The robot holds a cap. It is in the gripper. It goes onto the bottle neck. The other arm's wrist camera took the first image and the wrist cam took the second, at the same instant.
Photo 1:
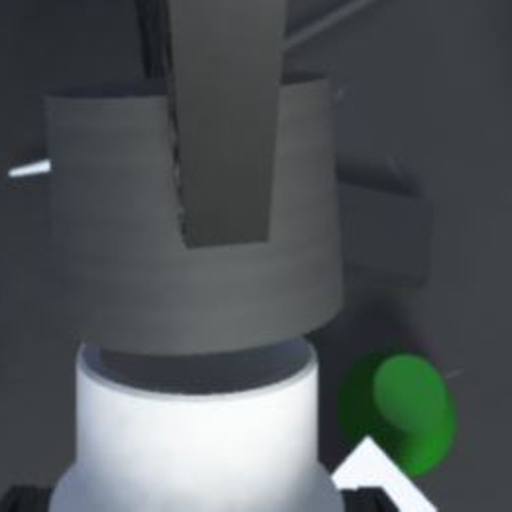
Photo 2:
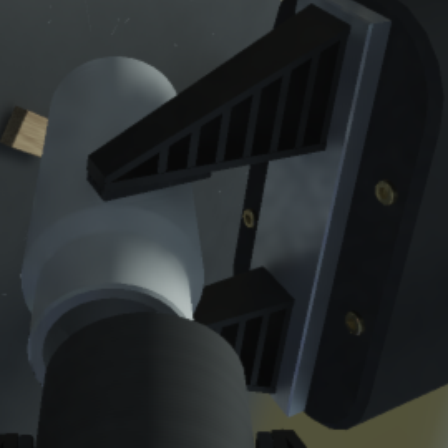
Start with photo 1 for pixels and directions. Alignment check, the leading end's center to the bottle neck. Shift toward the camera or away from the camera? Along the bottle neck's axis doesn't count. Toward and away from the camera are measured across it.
Away
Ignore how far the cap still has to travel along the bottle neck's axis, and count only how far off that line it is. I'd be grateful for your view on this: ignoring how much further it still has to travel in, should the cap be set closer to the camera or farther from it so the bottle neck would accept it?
farther
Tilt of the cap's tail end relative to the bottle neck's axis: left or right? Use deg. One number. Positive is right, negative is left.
-4
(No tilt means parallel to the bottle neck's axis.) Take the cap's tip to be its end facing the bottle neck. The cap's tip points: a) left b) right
b
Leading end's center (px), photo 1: [201, 304]
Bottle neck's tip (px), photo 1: [196, 348]
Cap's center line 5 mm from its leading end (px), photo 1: [198, 261]
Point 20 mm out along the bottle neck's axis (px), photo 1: [196, 184]
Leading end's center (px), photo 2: [144, 385]
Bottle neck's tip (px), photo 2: [111, 353]
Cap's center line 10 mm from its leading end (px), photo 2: [145, 441]
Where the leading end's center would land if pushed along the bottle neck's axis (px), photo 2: [143, 352]
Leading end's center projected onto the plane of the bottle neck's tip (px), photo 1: [201, 365]
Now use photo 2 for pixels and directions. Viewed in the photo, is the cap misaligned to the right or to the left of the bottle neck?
Right
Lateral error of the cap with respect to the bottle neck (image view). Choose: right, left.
Right
